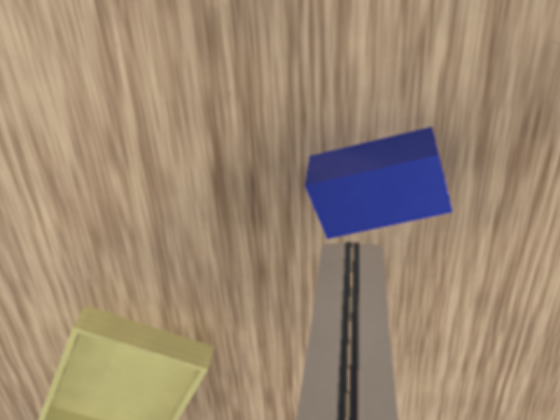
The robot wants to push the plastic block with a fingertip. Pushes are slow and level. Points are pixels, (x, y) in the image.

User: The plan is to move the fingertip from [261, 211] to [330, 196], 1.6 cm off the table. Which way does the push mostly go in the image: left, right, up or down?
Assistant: right

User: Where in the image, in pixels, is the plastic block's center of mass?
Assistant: [379, 183]

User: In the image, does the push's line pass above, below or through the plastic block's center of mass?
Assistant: Through it

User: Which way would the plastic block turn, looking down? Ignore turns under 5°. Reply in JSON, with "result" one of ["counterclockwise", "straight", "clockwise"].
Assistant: {"result": "straight"}
